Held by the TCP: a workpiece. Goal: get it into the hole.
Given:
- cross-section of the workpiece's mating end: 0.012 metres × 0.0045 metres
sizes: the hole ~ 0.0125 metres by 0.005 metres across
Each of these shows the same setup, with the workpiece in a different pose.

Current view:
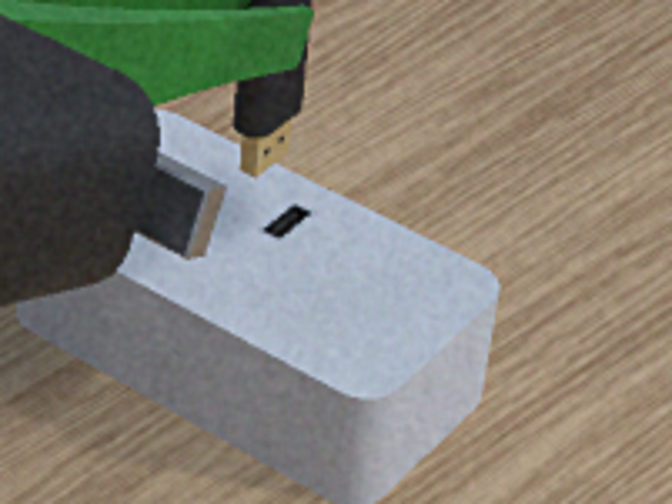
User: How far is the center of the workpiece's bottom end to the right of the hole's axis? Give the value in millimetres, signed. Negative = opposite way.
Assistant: -6
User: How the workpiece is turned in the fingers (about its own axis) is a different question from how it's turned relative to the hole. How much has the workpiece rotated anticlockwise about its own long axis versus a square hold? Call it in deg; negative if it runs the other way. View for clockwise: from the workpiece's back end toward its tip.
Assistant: +0.1
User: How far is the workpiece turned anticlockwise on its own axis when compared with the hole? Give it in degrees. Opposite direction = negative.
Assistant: +0.1
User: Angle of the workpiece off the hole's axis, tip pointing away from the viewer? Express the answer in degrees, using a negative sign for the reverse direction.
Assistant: 0.0
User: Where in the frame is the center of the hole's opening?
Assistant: (287, 221)
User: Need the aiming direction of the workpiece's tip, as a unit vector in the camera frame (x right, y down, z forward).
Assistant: [-0.01, 0.75, 0.66]
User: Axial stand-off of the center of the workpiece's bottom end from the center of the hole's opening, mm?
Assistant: 24 mm

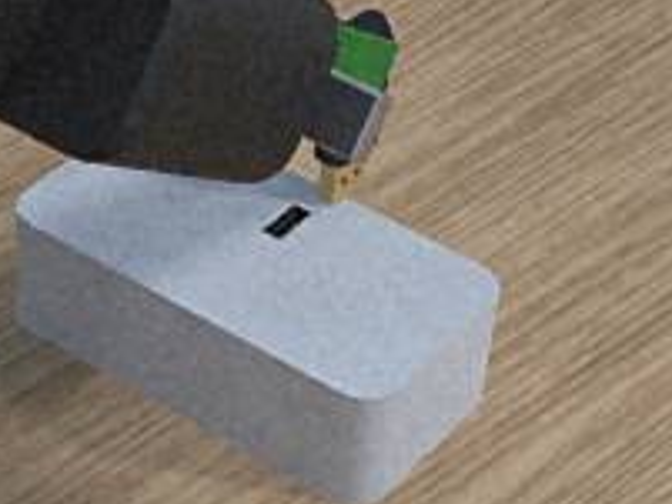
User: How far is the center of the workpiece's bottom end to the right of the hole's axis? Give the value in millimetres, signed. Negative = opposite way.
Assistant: +11
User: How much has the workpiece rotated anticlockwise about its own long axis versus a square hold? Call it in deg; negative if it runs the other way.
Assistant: 0.0
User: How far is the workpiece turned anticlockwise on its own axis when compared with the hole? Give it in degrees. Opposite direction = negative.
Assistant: 0.0
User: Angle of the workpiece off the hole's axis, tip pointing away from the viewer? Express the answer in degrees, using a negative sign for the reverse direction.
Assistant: -3.7
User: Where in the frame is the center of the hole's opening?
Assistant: (287, 221)
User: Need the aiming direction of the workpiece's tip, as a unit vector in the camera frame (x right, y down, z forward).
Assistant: [-0.05, 0.79, 0.61]
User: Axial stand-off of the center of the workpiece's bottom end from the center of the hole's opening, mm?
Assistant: 1 mm

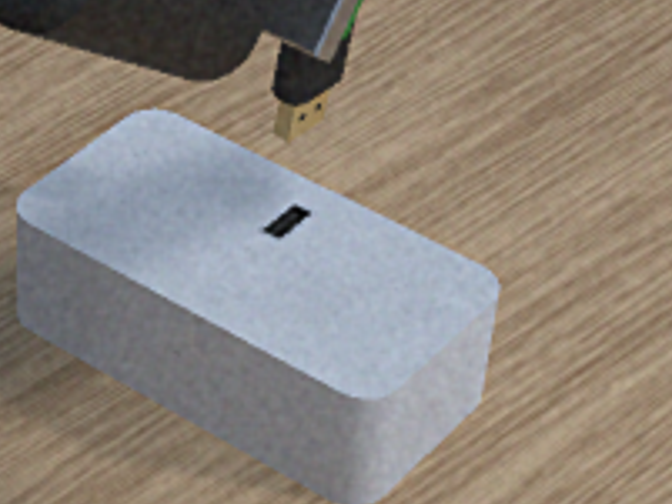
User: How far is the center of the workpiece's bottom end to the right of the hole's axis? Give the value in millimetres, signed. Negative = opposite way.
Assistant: 0
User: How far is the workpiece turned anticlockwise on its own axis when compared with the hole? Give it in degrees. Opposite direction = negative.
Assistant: -4.3
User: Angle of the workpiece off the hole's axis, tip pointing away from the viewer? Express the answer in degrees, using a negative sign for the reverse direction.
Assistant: +3.2
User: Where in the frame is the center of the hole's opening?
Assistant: (287, 221)
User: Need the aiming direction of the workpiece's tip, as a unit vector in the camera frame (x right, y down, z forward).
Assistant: [-0.09, 0.70, 0.71]
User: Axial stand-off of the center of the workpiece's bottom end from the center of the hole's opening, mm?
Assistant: 28 mm

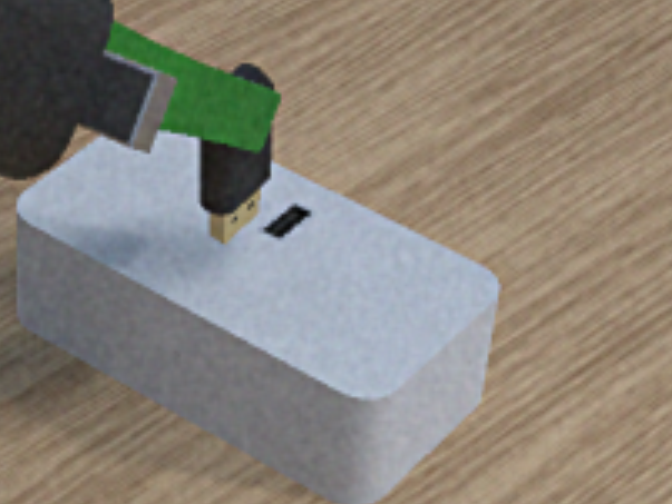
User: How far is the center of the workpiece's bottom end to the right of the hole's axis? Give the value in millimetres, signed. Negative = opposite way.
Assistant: -11
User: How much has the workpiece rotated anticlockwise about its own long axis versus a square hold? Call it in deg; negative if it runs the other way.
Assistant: -1.7
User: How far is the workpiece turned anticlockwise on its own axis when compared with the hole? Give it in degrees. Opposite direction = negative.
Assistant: -2.1
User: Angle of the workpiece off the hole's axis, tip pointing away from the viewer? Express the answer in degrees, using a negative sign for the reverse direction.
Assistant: +11.7
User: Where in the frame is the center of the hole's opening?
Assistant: (287, 221)
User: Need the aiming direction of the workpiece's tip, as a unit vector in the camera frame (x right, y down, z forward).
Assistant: [0.05, 0.60, 0.80]
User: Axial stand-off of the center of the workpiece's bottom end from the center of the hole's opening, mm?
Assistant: 13 mm

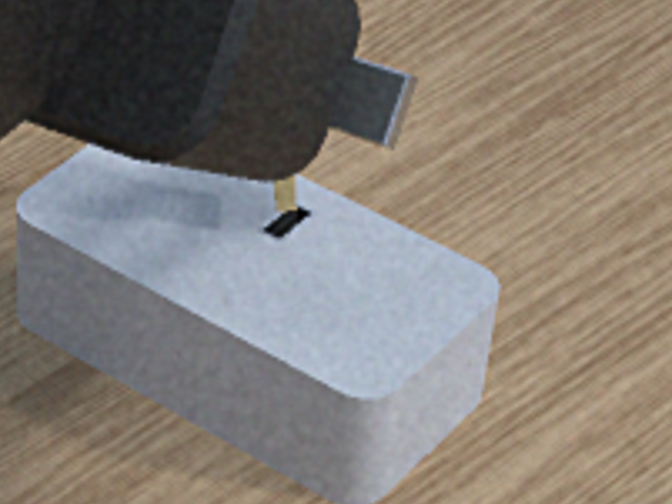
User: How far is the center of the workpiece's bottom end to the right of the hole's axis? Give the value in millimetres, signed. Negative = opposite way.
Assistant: -1
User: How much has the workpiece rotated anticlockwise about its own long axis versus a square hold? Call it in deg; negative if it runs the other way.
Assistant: +27.6
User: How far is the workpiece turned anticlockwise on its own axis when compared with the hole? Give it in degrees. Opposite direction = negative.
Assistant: +37.5
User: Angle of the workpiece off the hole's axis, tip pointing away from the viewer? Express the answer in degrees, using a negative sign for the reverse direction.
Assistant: +3.9
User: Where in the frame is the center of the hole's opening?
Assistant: (287, 221)
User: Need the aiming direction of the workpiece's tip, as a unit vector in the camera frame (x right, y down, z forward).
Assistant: [0.15, 0.71, 0.69]
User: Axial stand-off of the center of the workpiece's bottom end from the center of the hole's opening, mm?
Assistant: 9 mm

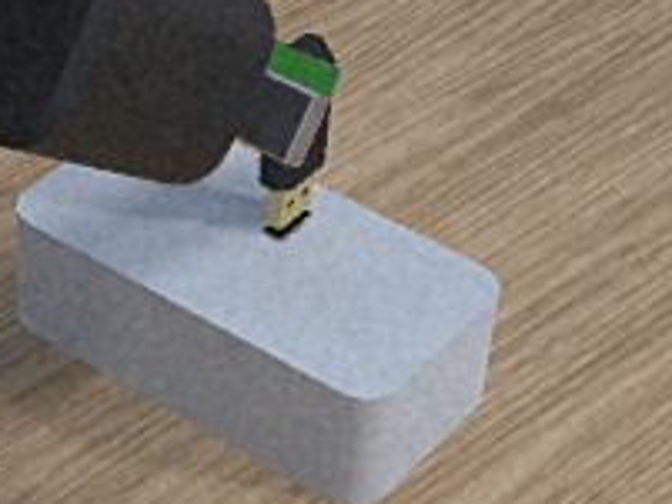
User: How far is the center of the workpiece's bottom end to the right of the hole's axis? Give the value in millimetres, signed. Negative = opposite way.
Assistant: 0
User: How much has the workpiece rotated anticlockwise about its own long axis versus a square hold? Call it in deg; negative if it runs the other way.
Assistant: 0.0
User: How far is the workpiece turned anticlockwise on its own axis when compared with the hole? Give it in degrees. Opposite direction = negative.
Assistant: 0.0
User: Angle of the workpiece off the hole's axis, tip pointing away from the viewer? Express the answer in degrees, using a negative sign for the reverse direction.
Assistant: 0.0
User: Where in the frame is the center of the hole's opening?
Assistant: (287, 221)
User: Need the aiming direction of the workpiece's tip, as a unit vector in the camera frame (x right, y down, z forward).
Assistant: [-0.01, 0.75, 0.66]
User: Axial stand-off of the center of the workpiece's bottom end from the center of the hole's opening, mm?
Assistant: 2 mm
